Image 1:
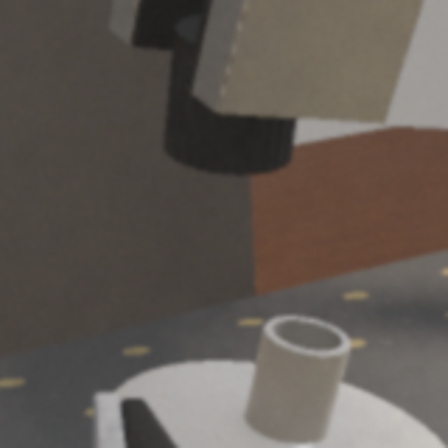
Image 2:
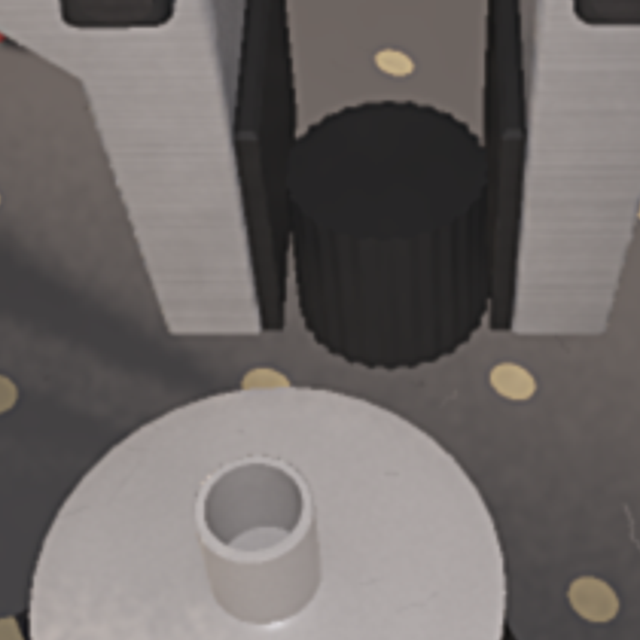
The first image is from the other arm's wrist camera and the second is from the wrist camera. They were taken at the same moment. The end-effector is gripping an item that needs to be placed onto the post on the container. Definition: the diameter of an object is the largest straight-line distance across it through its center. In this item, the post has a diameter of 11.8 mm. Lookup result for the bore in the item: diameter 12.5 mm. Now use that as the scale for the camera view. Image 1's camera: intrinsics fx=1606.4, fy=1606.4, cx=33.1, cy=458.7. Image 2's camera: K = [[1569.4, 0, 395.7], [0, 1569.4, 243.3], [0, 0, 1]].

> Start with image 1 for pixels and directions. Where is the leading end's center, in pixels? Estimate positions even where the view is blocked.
(227, 151)
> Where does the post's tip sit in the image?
(307, 335)
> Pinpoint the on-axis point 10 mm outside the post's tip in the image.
(324, 266)
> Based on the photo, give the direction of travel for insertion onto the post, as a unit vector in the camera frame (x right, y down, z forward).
[-0.13, 0.86, 0.49]
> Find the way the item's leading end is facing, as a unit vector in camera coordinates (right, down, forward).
[-0.05, 0.85, 0.53]
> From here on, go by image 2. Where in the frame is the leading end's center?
(393, 296)
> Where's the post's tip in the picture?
(253, 506)
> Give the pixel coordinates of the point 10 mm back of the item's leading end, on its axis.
(389, 218)
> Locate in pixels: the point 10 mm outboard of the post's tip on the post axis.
(243, 452)
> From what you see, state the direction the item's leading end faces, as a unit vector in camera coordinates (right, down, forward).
[0.04, 0.70, 0.72]
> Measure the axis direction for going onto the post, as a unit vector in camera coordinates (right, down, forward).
[0.02, 0.63, 0.78]
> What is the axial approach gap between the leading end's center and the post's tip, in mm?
20.5
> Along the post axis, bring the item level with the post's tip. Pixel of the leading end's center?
(398, 419)
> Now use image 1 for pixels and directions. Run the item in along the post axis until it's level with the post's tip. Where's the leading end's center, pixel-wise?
(198, 292)
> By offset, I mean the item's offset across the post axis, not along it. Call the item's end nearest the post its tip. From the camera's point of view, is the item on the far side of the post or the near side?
The far side
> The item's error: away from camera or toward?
Away from the camera.
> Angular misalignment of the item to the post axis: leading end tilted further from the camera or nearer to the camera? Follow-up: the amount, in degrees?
4° further
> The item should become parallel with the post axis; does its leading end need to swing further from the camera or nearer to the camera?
nearer
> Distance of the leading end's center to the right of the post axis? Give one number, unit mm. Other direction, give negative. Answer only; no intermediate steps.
-15.6
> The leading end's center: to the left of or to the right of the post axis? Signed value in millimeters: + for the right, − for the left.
-15.6
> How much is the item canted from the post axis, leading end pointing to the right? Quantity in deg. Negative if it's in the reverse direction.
4
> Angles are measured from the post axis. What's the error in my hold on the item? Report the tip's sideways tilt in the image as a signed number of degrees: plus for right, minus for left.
4°
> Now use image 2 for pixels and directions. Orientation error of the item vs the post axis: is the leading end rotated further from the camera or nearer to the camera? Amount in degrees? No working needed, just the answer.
6° nearer
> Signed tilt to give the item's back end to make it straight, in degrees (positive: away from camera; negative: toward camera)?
-6°
